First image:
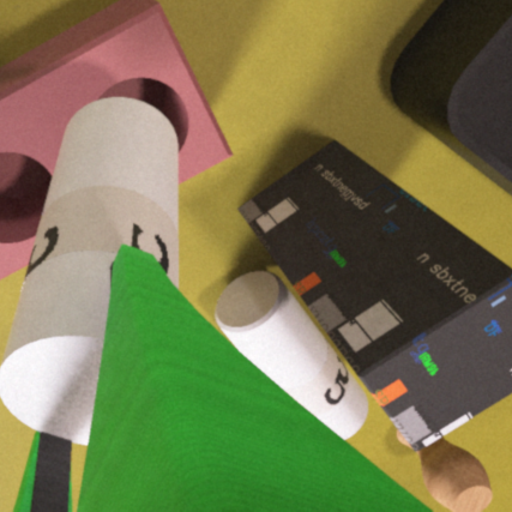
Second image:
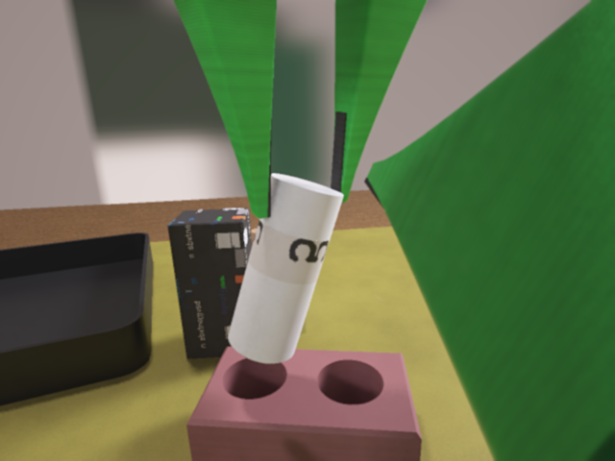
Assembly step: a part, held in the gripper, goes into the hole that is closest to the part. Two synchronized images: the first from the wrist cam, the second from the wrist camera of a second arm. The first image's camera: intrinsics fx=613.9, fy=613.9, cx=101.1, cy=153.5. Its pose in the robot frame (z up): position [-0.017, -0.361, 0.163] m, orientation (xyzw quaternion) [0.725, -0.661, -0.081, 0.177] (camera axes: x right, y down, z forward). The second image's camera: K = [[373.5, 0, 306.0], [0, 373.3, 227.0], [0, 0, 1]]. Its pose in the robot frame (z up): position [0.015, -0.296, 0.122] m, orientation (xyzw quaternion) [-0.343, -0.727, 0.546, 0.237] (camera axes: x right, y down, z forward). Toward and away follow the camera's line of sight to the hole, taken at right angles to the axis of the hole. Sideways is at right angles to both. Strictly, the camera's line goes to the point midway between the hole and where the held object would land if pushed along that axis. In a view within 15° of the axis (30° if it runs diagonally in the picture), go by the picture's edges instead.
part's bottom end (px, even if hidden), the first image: (120, 144)
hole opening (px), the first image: (138, 127)
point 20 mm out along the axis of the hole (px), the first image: (155, 159)
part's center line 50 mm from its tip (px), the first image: (93, 344)
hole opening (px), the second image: (255, 376)
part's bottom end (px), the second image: (261, 344)
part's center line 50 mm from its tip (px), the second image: (300, 208)
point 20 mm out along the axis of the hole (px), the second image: (251, 329)
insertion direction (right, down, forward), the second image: [0.03, 0.96, 0.29]
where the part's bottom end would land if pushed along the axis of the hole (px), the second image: (264, 387)
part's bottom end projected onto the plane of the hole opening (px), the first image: (109, 117)
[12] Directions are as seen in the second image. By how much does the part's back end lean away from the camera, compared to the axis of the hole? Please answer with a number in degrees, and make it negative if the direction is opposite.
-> 1
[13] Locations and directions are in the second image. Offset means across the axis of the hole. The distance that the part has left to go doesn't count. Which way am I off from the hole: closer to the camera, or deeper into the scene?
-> Closer to the camera.
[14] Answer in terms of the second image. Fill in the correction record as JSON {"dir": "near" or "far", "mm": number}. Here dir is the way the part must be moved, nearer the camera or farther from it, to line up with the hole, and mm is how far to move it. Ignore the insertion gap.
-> {"dir": "far", "mm": 7}
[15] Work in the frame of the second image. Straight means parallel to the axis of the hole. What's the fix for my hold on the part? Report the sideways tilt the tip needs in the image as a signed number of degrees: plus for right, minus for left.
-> 18°
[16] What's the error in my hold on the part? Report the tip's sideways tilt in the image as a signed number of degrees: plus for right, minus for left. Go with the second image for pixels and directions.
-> -18°
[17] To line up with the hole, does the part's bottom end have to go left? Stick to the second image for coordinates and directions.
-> yes
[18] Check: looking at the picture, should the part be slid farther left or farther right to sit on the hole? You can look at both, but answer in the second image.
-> Farther left
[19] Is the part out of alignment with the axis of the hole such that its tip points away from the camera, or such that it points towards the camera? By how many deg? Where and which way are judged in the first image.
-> towards, 8 degrees
